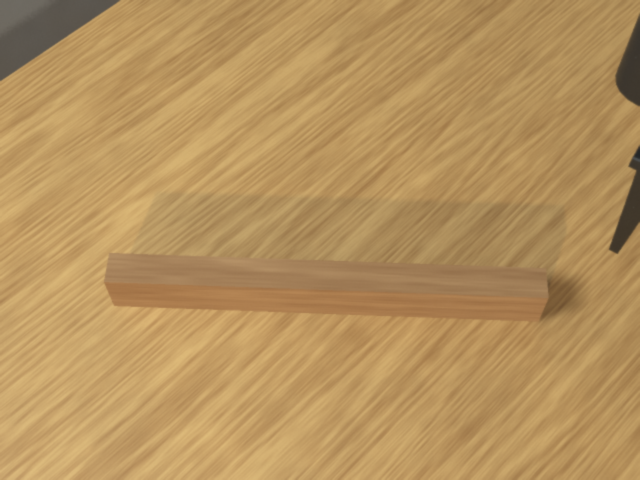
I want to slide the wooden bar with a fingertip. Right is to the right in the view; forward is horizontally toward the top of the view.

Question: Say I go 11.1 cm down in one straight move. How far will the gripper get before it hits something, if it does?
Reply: All the way
